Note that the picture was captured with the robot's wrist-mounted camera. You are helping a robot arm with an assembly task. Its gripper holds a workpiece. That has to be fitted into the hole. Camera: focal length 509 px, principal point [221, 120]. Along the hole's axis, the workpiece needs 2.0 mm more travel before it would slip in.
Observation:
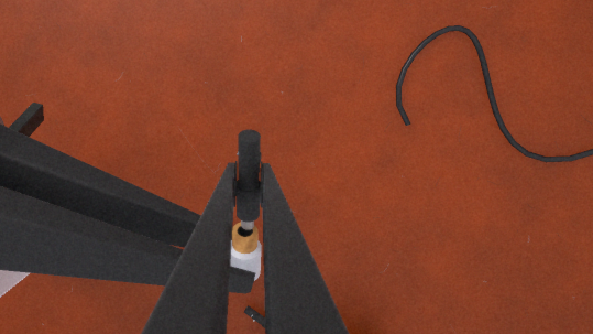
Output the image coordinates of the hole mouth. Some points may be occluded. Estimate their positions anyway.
[245, 230]

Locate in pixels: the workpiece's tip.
[247, 225]

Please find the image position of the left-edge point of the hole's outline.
[237, 230]

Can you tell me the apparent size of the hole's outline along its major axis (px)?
15

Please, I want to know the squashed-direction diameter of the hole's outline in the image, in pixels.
11

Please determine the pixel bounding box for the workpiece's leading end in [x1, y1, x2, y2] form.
[241, 220, 254, 230]

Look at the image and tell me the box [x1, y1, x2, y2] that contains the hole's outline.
[237, 225, 252, 236]

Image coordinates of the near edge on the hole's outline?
[244, 236]

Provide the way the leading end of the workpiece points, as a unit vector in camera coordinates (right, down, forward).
[0.02, 0.83, 0.56]

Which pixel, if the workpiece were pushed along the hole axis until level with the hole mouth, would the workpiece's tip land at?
[247, 229]

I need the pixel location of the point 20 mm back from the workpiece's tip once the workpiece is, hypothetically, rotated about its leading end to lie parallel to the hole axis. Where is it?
[248, 185]

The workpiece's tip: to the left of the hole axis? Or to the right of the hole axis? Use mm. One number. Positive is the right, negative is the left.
1.0

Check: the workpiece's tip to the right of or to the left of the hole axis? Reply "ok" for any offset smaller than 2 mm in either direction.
ok

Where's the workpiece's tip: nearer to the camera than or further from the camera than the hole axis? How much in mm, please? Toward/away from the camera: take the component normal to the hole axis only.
1.0 mm further

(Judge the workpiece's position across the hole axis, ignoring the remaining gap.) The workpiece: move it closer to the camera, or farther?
Closer

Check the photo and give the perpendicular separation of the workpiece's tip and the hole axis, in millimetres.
1.4
